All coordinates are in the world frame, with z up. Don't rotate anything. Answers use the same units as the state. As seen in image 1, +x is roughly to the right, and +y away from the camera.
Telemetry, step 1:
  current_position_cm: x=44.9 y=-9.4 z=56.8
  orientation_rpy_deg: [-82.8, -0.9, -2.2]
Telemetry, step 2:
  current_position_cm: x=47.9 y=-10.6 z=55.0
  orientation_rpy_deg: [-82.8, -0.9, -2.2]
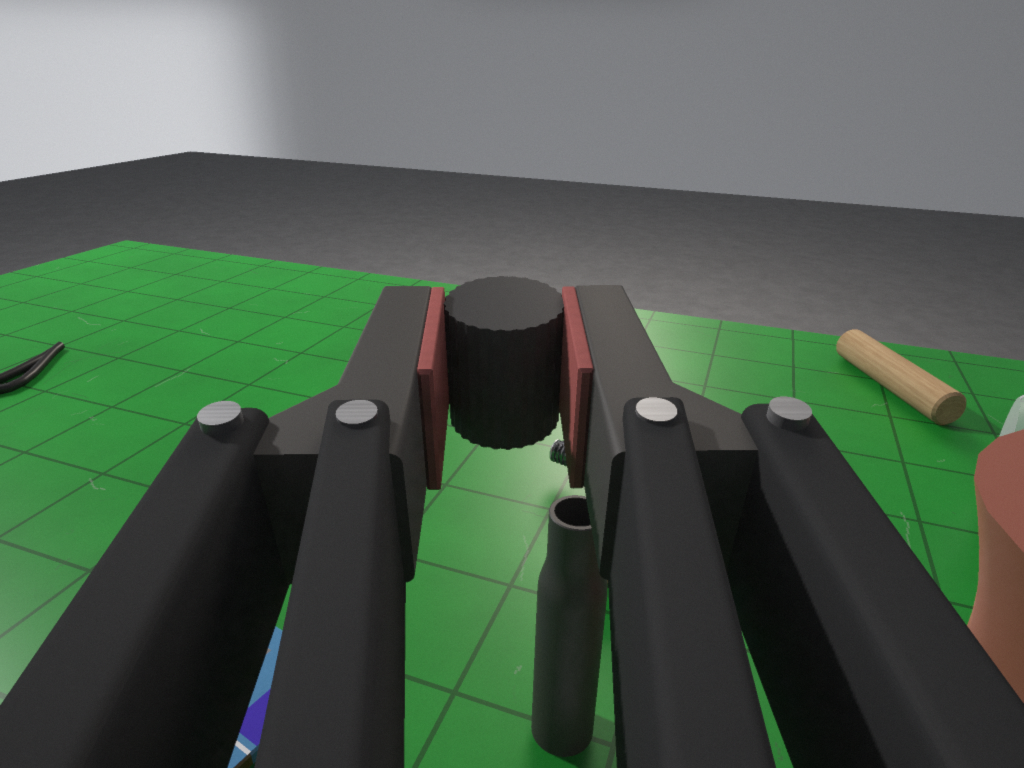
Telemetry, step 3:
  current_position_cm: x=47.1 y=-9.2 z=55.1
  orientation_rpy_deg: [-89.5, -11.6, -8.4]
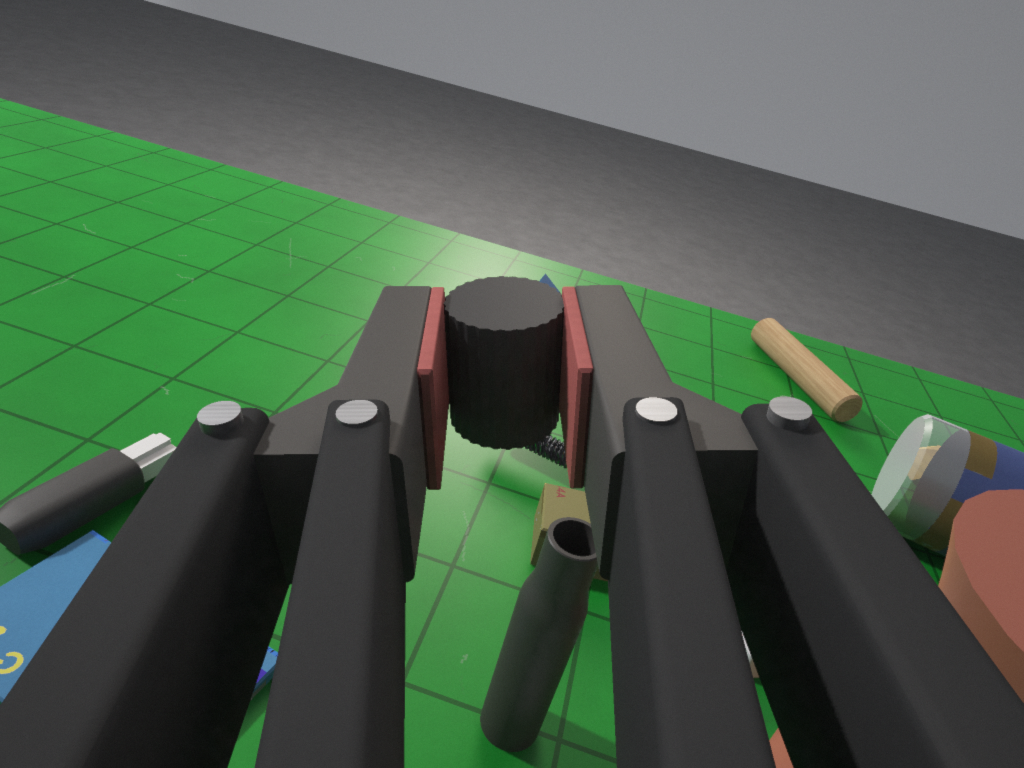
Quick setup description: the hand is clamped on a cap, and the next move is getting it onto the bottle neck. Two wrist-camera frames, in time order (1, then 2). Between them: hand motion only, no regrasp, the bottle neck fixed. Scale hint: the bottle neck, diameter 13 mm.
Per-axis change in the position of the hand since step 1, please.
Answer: x=2.2 y=0.2 z=-1.7
